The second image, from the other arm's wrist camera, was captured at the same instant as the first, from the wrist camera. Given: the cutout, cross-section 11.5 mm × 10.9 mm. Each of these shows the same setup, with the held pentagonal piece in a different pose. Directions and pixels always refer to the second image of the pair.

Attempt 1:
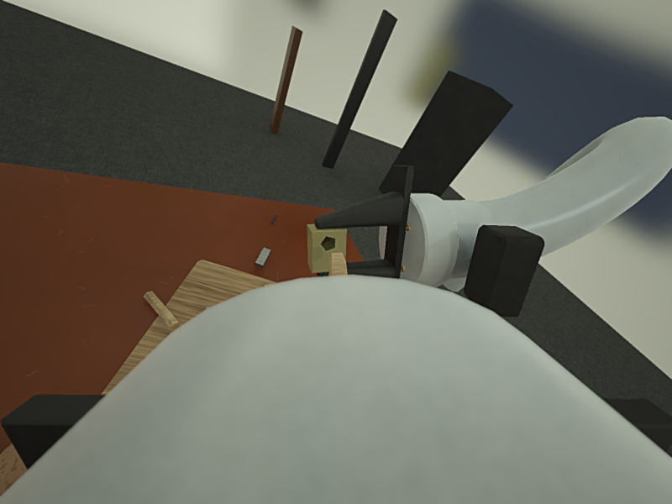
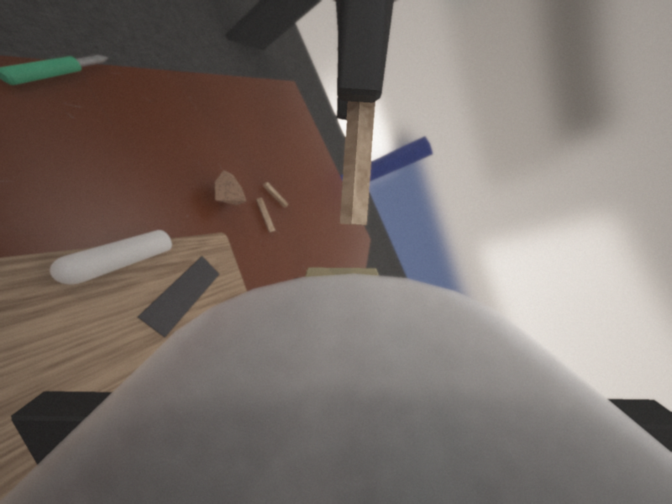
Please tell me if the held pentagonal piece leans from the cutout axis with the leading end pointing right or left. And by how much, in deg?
left, 2°
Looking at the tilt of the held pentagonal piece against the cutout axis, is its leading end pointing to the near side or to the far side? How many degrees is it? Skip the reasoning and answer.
near side, 15°
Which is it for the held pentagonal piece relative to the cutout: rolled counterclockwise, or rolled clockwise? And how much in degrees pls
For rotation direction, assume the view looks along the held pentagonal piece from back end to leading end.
counterclockwise, 23°

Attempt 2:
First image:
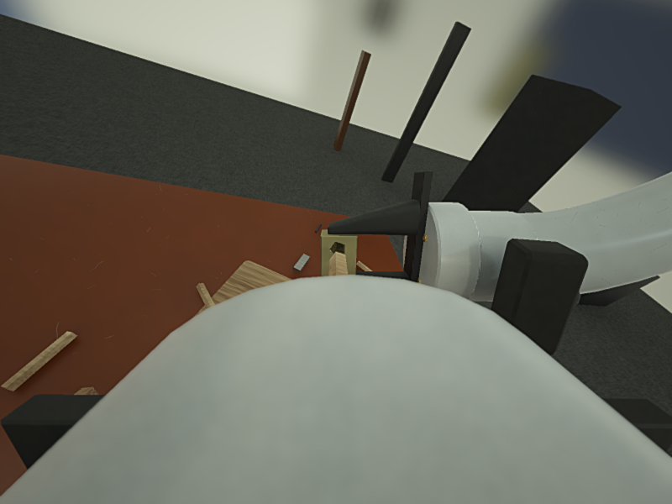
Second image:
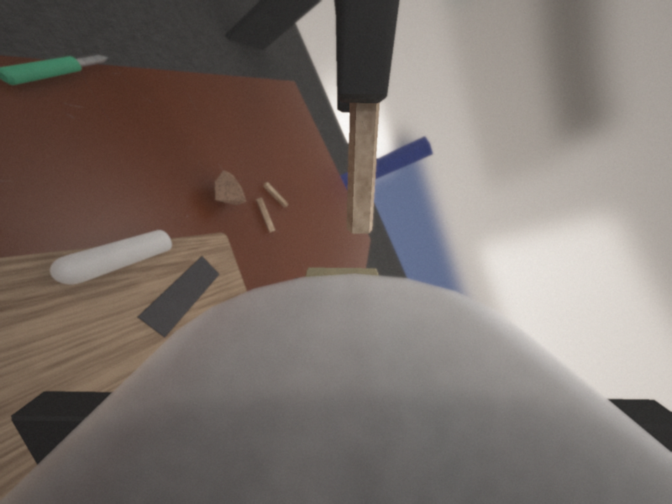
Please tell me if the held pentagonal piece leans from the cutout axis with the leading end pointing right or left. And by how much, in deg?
0°
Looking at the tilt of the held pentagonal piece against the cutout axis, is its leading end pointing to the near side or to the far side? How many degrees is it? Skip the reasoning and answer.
0°
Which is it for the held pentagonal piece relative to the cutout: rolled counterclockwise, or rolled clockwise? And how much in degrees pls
0°

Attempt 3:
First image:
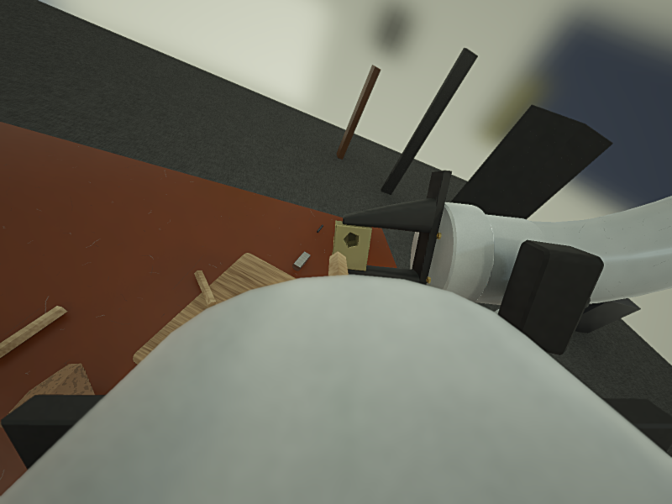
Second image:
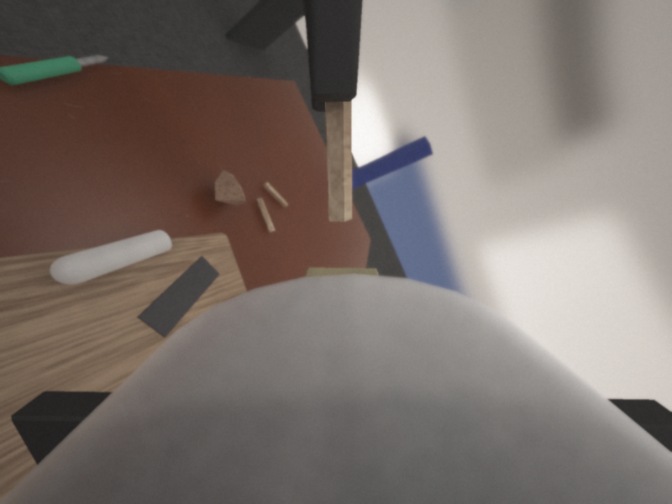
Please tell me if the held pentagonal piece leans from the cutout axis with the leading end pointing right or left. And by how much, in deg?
right, 2°
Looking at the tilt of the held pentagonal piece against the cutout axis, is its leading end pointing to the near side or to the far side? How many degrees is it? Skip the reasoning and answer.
0°
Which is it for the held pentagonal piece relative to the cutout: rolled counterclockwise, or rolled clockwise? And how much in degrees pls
clockwise, 13°

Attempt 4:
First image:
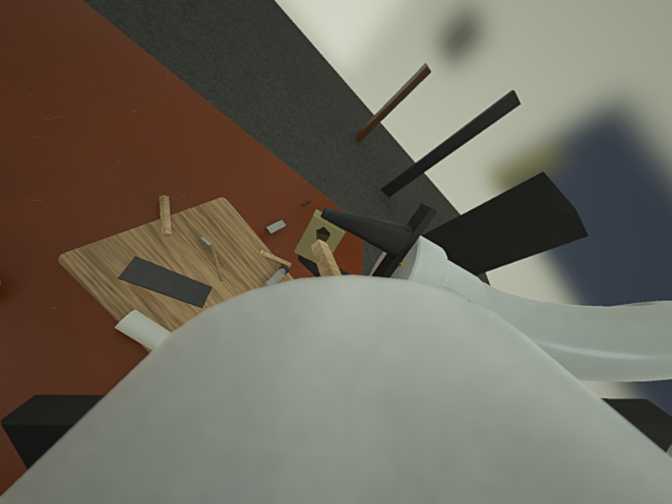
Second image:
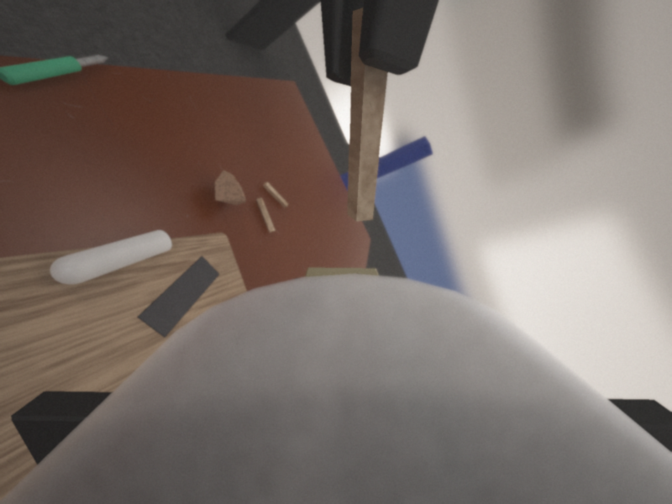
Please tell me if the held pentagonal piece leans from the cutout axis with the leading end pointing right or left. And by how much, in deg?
left, 1°
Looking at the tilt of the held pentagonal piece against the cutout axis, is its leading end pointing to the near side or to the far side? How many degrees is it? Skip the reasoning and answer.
far side, 18°
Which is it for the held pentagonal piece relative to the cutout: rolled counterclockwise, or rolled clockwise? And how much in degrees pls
counterclockwise, 12°

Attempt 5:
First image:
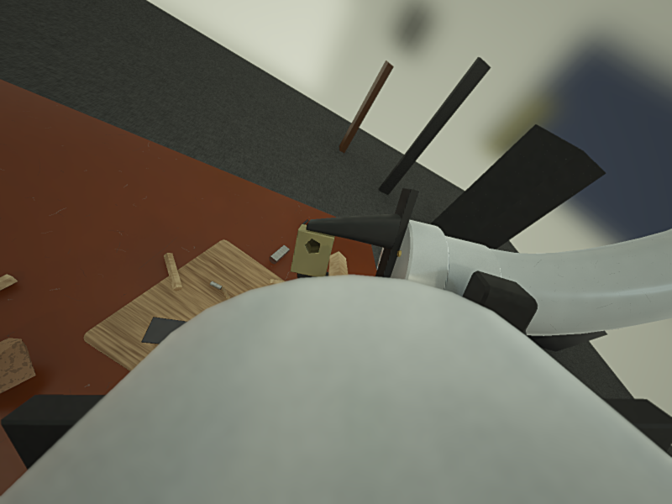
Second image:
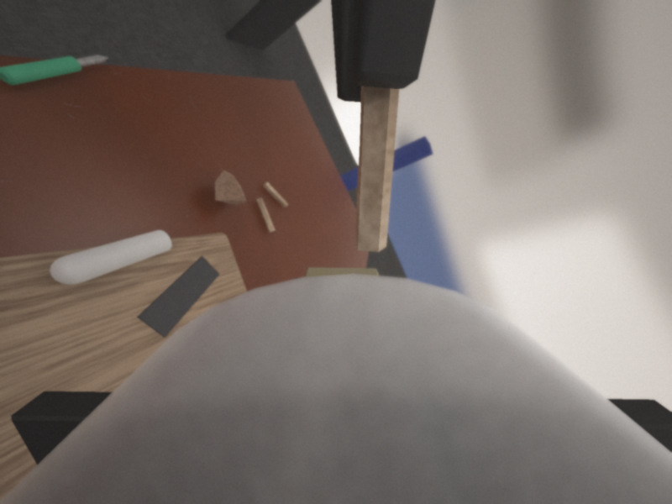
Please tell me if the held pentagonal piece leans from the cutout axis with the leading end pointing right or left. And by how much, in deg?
0°
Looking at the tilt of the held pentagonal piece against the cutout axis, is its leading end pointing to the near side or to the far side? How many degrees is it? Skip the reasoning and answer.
0°
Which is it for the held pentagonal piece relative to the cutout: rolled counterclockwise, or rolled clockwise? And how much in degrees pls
clockwise, 15°
